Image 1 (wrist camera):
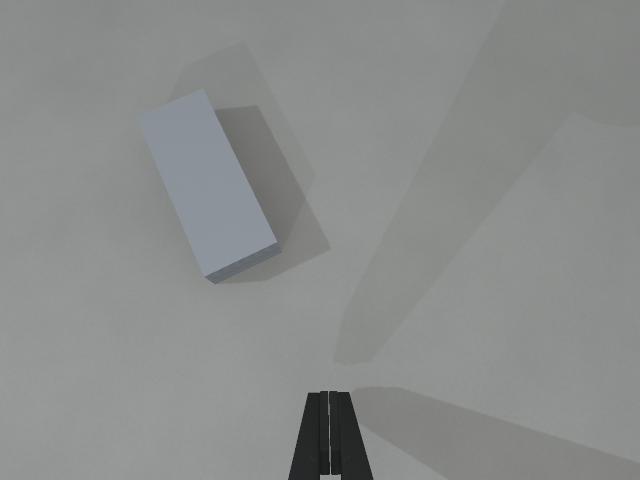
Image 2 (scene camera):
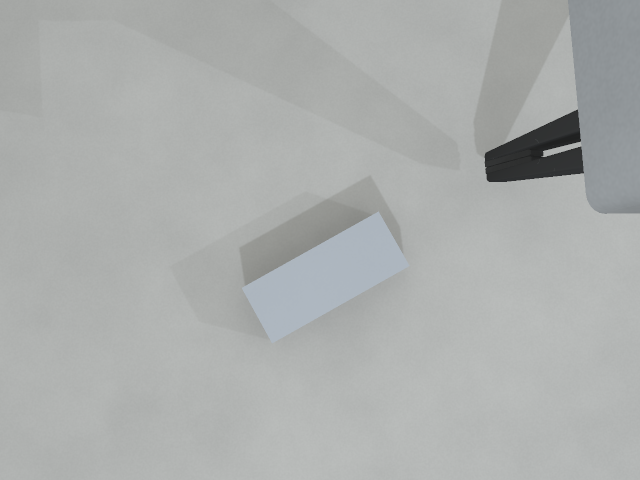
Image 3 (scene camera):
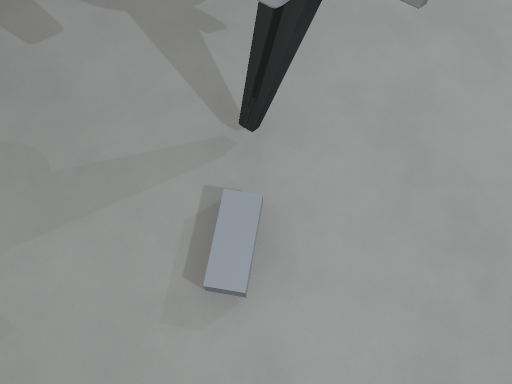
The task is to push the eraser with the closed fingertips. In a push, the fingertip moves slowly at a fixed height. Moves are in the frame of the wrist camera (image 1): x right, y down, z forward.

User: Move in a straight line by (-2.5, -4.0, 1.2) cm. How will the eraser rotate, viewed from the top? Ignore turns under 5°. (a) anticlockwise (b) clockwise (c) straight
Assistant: c
